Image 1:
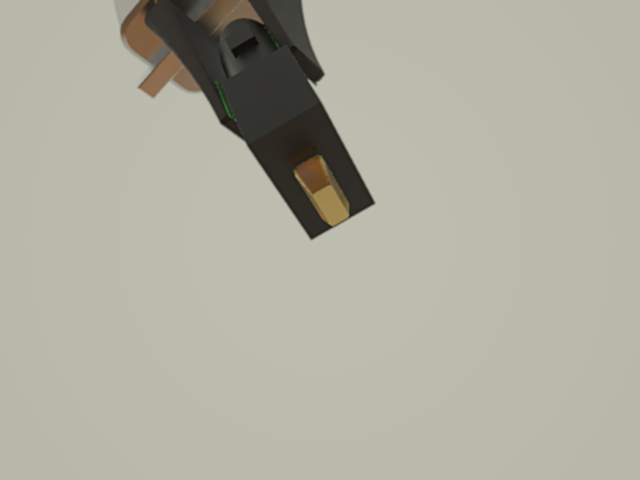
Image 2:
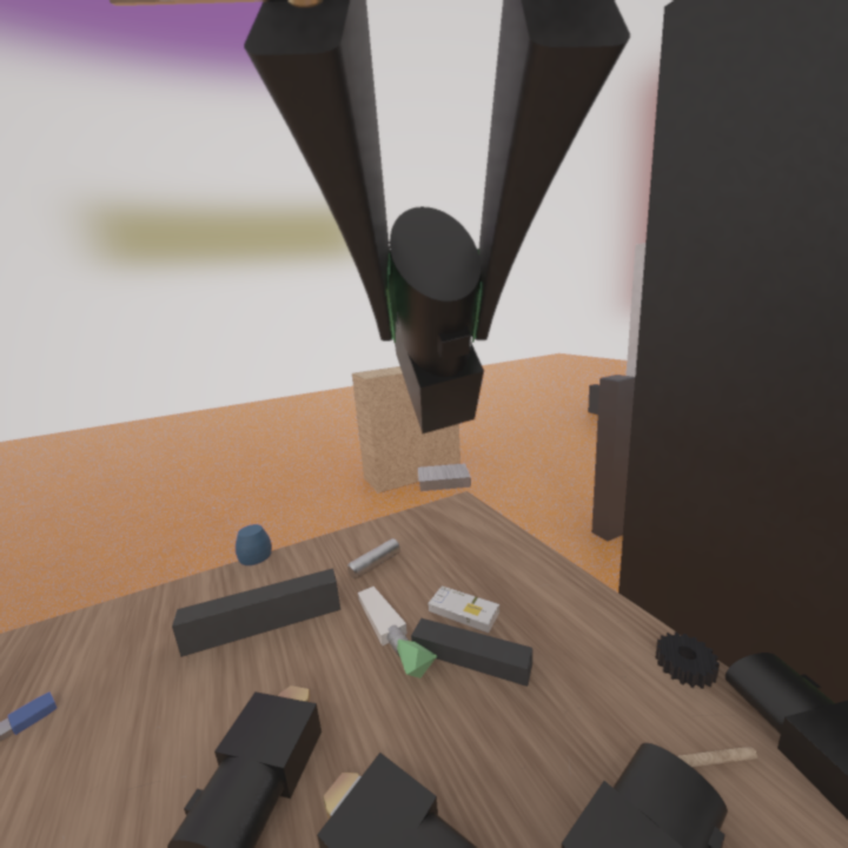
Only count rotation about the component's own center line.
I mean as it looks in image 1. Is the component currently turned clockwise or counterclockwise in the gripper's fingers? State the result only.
Clockwise
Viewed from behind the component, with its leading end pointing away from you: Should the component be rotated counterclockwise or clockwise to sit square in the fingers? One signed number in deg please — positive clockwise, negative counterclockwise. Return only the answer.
17.5
